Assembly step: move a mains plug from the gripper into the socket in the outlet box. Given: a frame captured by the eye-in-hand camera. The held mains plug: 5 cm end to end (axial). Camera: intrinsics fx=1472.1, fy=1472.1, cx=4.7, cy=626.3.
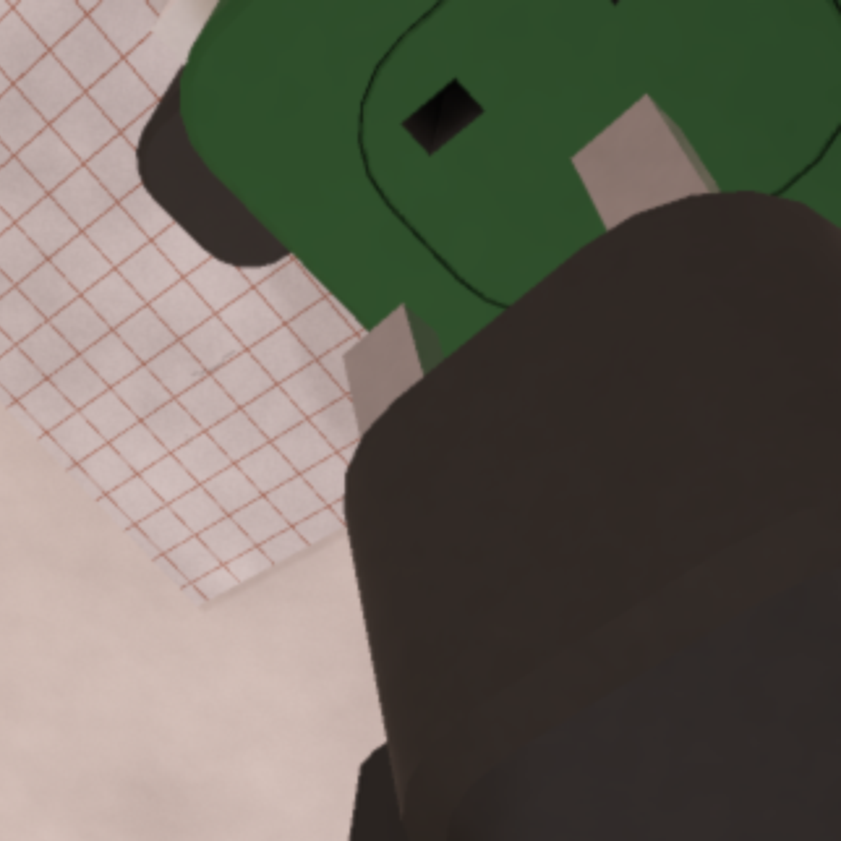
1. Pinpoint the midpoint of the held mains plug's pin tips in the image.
[576, 316]

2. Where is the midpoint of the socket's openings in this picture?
[593, 112]

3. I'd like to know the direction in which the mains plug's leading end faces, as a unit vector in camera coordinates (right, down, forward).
[0.05, -0.68, 0.73]

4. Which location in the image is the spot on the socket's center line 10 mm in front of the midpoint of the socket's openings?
[591, 152]

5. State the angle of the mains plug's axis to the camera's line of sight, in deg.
35

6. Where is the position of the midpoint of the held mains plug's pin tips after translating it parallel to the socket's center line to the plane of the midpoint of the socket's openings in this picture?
[586, 105]

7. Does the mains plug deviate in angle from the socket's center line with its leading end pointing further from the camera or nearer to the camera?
nearer

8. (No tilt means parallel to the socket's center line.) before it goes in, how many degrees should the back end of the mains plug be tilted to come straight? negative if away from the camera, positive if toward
+5°

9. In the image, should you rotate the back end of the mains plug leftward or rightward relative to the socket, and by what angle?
Leftward, 14°

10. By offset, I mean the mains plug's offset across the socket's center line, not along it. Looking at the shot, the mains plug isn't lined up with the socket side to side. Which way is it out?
Left

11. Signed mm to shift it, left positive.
-0.6 mm

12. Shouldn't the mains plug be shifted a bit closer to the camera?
No

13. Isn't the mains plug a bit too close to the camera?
Yes
